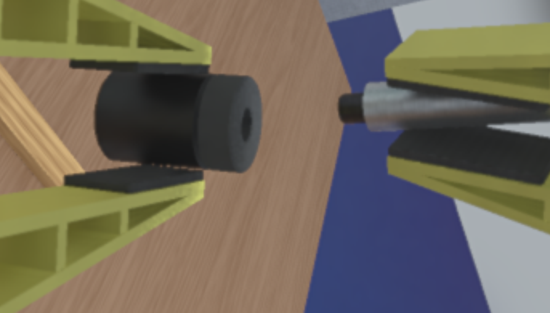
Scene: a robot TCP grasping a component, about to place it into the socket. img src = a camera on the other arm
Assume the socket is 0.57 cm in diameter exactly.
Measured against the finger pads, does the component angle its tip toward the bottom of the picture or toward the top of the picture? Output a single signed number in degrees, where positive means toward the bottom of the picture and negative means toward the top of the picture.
8
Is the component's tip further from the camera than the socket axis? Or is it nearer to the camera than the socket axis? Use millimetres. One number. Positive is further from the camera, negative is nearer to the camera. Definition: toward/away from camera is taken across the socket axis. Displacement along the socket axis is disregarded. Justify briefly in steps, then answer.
Tip at [341, 109], socket at [247, 124]
Gap along the axis ≈ 16.7 mm
Pushed straight in, it lands at [245, 102]
Its miss has a component of 4.1 px nearer to the camera
Scale that way ≈ 1.92 px/mm
Offset = 4.1 / 1.92 = 2.1 mm
So: -2.1
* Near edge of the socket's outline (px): [242, 124]
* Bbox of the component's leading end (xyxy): [337, 95, 345, 122]
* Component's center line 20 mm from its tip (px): [465, 101]
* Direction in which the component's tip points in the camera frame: [-0.92, 0.06, 0.39]
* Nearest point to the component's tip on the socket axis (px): [343, 132]
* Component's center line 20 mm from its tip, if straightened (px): [466, 118]
